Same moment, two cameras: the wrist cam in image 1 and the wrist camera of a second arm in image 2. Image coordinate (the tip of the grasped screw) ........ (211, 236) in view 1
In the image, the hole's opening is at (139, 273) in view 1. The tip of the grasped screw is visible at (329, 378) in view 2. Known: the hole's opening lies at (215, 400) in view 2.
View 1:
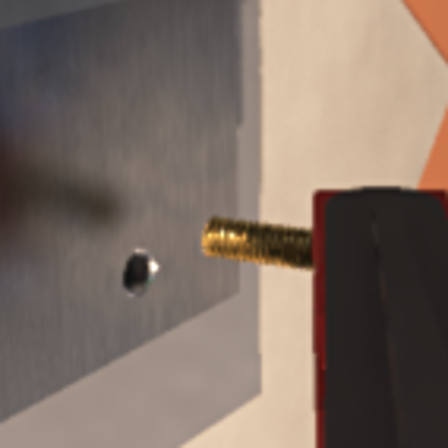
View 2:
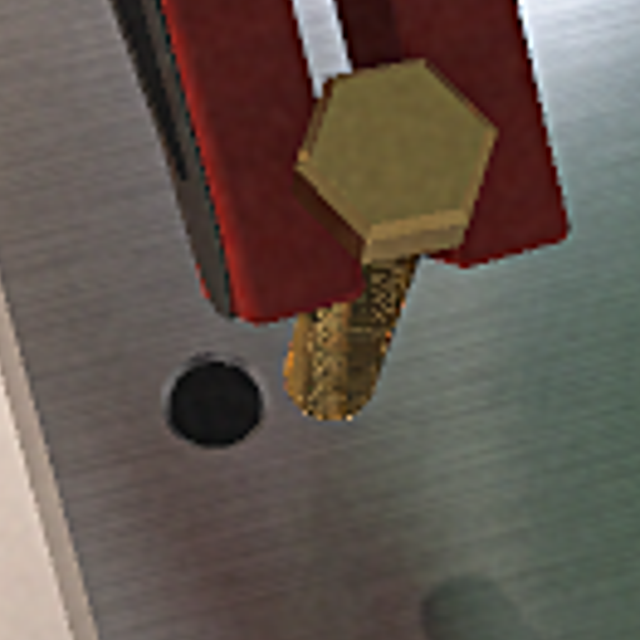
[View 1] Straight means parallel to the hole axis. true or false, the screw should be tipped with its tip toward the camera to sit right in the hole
false
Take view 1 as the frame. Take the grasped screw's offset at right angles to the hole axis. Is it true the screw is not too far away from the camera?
No
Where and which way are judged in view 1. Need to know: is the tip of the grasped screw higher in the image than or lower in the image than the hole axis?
higher
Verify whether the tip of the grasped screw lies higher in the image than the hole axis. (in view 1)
yes
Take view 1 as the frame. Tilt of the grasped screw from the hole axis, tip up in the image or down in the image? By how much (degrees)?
5° down
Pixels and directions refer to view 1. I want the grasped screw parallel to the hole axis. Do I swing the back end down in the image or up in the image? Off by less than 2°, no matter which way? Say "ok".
down
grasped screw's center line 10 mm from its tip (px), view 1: (275, 244)
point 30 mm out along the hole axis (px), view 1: (313, 321)
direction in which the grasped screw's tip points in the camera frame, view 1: [-0.86, -0.13, 0.50]
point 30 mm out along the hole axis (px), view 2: (211, 169)
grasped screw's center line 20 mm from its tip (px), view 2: (361, 269)
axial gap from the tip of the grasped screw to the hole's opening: 9.6 mm
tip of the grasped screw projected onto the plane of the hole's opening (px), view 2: (326, 444)
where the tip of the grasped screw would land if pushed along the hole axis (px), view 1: (159, 223)
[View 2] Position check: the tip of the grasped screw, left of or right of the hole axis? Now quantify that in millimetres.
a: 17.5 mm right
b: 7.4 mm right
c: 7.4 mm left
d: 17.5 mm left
b
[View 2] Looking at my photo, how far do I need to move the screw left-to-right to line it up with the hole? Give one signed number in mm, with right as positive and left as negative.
-7.4 mm
